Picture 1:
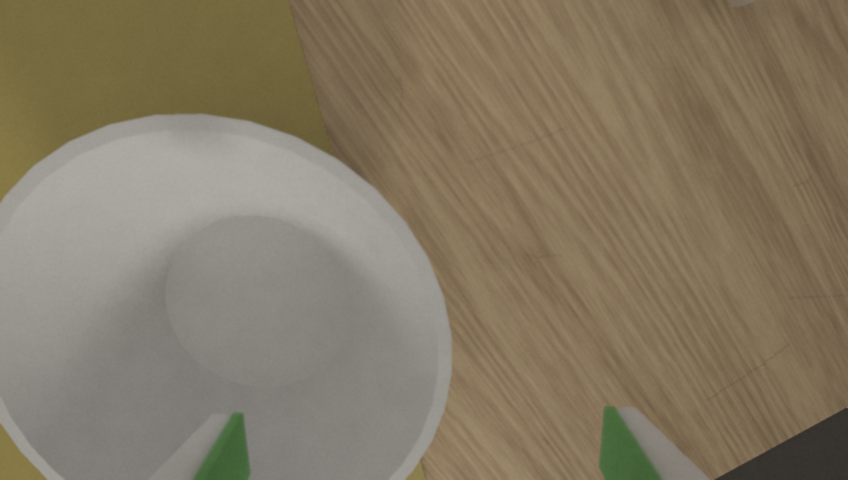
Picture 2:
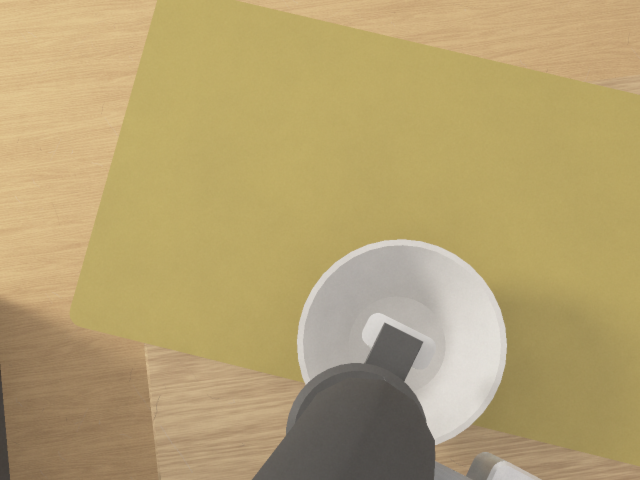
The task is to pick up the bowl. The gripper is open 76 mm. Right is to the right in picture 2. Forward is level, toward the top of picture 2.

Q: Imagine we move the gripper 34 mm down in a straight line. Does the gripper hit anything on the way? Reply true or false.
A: false
